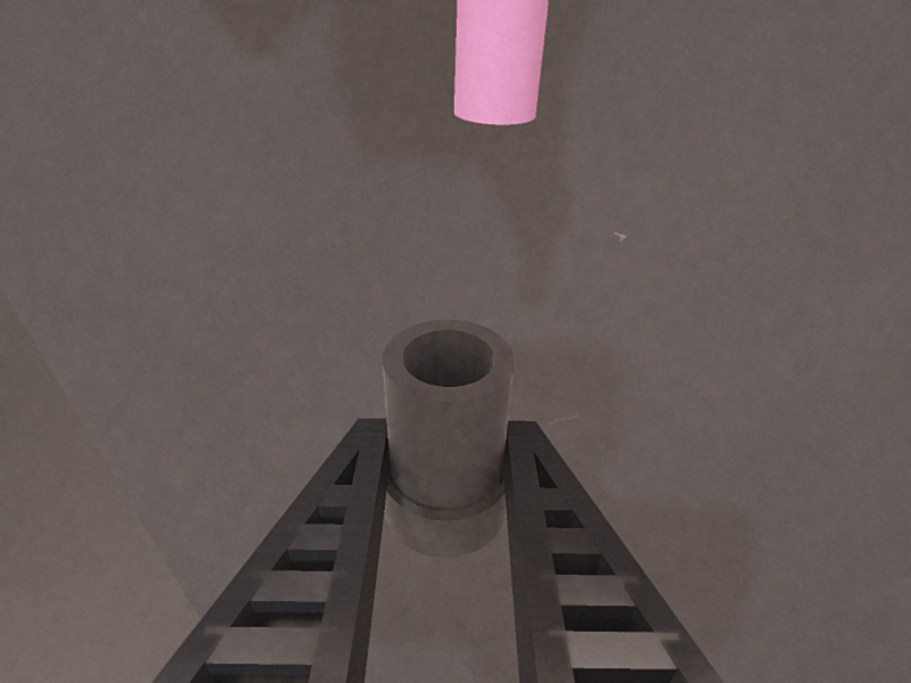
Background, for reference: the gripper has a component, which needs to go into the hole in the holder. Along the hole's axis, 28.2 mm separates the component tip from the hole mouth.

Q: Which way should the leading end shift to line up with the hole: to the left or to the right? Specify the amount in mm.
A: 4.4 mm left
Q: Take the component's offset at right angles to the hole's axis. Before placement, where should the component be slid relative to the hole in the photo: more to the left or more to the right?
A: It should be slid more to the left.
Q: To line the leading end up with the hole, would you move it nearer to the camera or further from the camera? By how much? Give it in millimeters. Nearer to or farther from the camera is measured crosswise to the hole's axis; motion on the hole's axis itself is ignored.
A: 10.4 mm nearer
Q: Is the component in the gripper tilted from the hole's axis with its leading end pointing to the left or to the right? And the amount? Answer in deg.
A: 1° left
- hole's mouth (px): (448, 356)
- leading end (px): (494, 113)
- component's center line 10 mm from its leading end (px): (501, 14)
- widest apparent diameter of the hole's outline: 92 px
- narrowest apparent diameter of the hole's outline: 57 px
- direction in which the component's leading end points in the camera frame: [-0.03, 0.81, 0.58]
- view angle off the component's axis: 77°
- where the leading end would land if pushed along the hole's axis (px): (482, 314)
